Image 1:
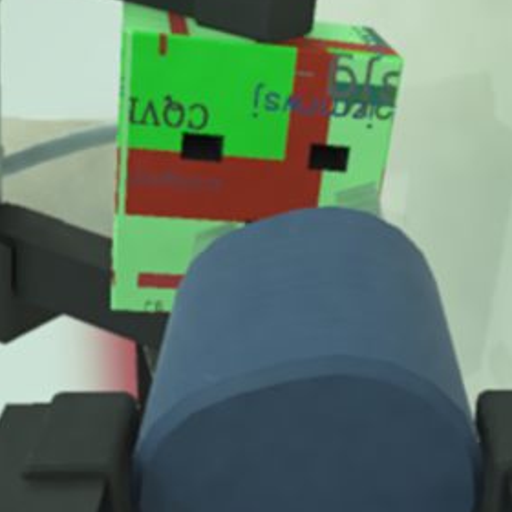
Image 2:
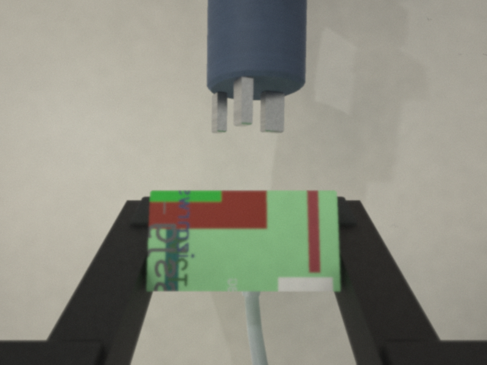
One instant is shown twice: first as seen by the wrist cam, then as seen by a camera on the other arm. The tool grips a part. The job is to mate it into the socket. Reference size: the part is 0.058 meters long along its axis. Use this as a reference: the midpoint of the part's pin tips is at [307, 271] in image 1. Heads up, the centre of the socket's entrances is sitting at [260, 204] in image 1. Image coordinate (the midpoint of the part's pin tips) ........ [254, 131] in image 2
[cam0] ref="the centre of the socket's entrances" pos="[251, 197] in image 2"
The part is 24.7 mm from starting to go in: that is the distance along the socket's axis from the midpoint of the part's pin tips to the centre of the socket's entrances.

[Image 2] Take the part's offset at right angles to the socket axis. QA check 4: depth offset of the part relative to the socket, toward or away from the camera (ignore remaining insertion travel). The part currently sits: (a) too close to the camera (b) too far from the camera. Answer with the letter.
b
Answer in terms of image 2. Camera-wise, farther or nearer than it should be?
Farther
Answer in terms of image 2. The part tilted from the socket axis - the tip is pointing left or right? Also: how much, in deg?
Left, 1 deg
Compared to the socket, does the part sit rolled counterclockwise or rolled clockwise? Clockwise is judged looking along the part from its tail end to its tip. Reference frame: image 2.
Counterclockwise
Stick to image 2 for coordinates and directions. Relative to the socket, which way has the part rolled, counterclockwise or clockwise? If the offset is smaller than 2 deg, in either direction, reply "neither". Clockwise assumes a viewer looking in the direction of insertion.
Counterclockwise
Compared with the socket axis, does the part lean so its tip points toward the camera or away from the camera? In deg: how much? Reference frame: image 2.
Away, 9 deg
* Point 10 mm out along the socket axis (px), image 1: [267, 226]
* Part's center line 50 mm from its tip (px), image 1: [308, 457]
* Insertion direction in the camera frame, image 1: [-0.19, -0.49, 0.85]
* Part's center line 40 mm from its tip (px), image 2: [255, 20]
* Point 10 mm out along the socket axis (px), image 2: [250, 168]
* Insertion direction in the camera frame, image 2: [0.00, 0.99, -0.13]
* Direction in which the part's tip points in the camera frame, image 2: [-0.01, 1.00, 0.03]
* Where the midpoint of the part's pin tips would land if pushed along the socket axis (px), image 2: [254, 198]
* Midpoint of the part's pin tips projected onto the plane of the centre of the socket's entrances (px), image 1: [285, 213]
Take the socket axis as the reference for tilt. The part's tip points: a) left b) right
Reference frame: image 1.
b
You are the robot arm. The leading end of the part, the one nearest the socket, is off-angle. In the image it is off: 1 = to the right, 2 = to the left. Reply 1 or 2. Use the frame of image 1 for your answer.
1
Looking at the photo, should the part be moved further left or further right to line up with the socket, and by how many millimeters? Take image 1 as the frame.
Further left, 4 mm
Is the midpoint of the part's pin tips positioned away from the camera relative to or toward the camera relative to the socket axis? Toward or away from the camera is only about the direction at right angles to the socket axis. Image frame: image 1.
Away
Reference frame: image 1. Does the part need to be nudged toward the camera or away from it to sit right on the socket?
Toward it
